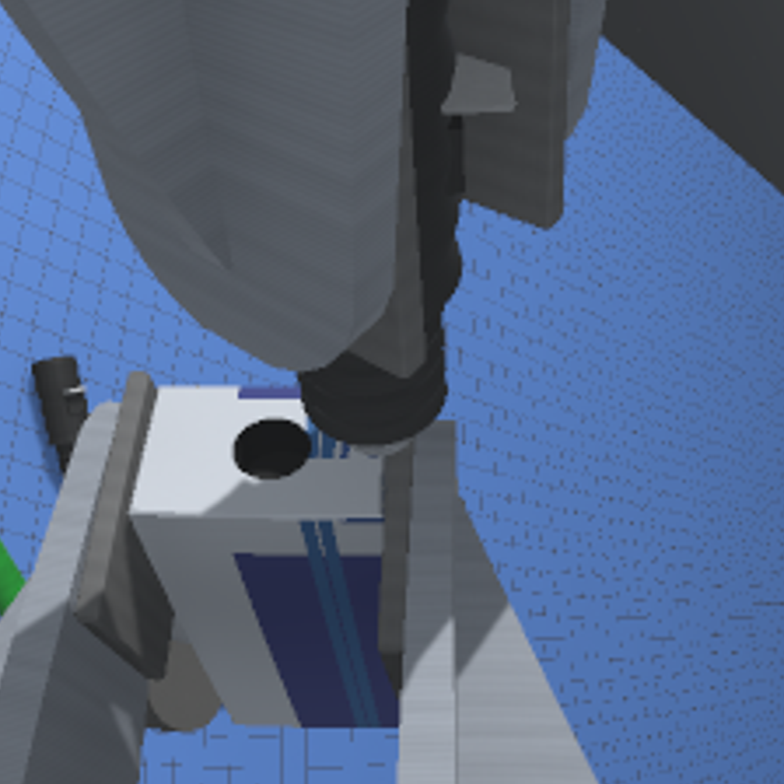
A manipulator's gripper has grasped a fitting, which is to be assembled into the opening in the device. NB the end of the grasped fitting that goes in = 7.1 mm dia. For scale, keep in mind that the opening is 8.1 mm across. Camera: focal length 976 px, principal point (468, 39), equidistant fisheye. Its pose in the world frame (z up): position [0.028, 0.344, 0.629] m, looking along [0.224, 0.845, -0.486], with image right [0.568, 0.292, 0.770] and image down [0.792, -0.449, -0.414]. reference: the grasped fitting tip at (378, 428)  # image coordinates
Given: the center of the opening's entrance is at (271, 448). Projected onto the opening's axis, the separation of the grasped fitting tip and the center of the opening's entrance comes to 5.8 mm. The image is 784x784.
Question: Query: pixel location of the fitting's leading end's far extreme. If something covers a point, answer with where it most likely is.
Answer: (372, 400)
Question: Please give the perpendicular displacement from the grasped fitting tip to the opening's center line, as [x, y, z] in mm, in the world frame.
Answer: [-6.6, -1.6, -9.3]
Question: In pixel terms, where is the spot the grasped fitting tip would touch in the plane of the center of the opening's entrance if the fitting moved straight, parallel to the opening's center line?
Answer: (383, 465)
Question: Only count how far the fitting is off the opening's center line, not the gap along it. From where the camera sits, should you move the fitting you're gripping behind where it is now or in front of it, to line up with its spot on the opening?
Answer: Behind
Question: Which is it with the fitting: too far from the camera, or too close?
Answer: Too close to the camera, 4.5 mm.
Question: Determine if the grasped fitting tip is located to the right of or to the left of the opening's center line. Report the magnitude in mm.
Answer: Right, 10.6 mm
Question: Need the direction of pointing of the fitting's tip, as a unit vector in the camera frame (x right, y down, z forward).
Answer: [0.02, 0.88, 0.47]
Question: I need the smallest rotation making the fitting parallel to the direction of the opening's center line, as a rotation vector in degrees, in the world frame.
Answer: [0, 0, -1]
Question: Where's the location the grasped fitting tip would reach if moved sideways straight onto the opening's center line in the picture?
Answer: (262, 411)
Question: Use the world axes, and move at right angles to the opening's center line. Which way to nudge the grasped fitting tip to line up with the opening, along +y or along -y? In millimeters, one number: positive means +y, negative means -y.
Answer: -1.6
